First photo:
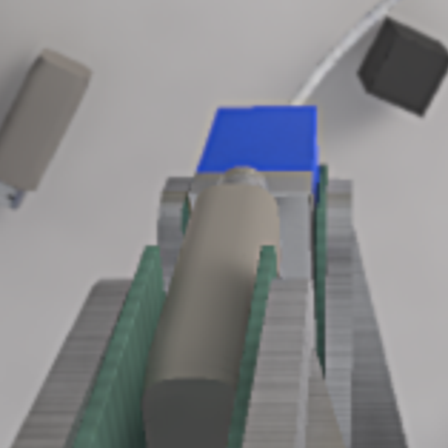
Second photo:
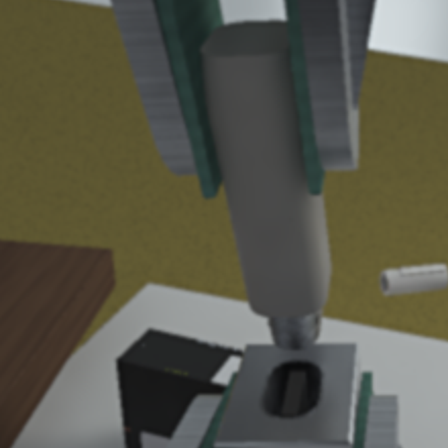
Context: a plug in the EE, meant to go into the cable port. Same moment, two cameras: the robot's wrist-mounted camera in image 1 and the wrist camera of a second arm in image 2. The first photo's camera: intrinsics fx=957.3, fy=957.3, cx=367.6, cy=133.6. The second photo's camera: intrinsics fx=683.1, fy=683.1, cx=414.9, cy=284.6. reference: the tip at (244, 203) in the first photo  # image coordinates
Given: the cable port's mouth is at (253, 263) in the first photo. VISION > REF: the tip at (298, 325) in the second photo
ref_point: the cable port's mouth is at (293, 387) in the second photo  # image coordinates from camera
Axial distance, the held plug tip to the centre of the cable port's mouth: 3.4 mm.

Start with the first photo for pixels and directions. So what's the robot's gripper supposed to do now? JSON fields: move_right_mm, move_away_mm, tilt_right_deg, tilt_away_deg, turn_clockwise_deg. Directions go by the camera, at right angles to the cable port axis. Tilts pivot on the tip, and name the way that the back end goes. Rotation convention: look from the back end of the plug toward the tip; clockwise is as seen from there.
{"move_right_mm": 3.1, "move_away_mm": 12.1, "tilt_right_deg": 0, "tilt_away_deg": -6, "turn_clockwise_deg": 0}

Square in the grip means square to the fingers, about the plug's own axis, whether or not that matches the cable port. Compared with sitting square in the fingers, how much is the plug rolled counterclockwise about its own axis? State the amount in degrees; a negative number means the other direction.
0
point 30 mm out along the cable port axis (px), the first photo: (234, 374)
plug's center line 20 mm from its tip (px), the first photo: (228, 280)
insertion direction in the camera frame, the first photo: [-0.03, -0.36, 0.93]
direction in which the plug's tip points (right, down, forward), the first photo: [0.00, -0.46, 0.89]
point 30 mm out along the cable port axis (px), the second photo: (273, 211)
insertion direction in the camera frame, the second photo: [0.00, 0.86, 0.50]
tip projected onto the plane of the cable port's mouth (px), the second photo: (299, 341)
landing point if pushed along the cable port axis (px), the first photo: (246, 193)
